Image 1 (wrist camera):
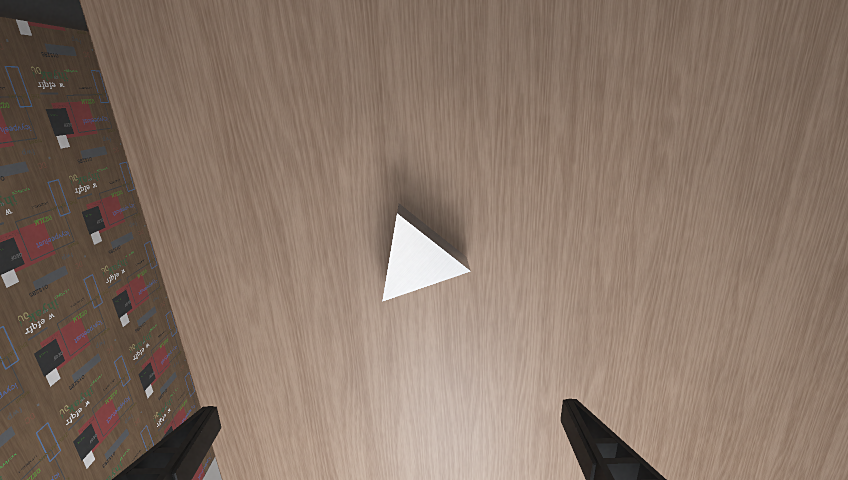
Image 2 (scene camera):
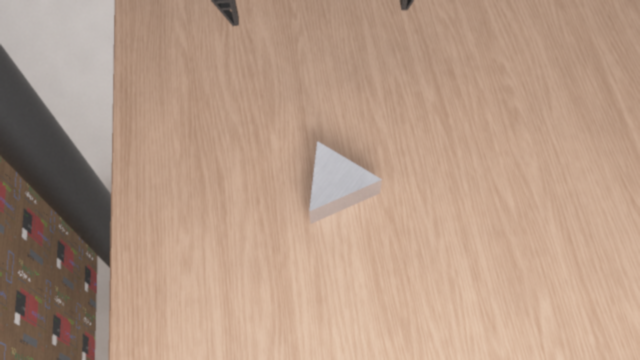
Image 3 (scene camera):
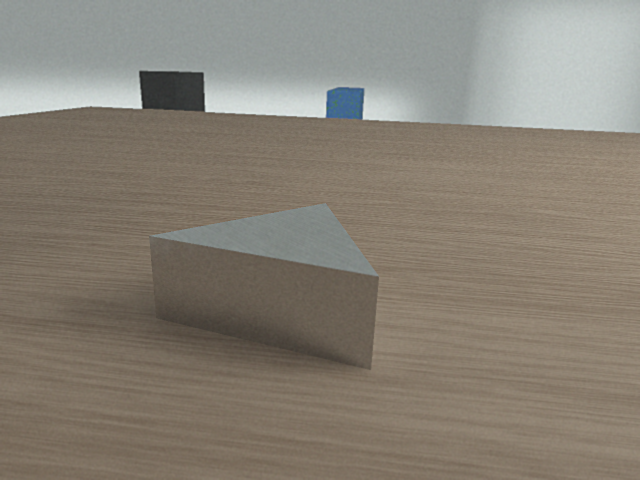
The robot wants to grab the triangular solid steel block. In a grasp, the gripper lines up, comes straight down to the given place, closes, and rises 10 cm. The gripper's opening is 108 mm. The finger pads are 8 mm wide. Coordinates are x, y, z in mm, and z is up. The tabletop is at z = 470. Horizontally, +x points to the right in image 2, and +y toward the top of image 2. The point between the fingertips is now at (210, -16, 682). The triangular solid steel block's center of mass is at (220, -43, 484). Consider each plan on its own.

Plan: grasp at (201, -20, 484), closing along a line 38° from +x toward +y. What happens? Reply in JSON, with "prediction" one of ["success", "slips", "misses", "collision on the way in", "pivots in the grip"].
{"prediction": "slips"}

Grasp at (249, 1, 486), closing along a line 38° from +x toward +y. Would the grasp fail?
Yes

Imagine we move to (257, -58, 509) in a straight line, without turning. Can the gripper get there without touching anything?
Yes.
